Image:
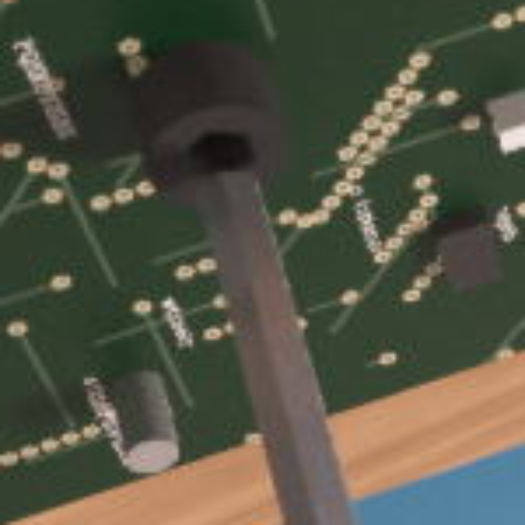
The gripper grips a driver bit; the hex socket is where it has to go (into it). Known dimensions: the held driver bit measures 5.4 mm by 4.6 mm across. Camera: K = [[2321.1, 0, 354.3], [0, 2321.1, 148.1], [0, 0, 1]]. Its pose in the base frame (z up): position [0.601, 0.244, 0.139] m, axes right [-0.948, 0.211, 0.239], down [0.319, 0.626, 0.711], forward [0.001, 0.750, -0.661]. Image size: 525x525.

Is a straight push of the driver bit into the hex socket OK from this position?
Yes. It's lined up and straight, so slide it straight in.

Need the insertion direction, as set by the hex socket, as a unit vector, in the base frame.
[0.00, 0.00, -1.00]

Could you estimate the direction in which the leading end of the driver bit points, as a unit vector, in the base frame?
[0.00, 0.00, -1.00]

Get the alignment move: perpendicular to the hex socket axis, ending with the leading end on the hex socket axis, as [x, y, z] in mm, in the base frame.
[0.1, 0.0, 0.0]

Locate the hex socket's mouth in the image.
(217, 158)

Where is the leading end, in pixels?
(227, 189)

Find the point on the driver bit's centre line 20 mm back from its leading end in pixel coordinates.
(284, 393)

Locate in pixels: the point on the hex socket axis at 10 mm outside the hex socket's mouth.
(244, 253)

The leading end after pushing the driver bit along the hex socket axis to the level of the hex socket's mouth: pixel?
(218, 157)
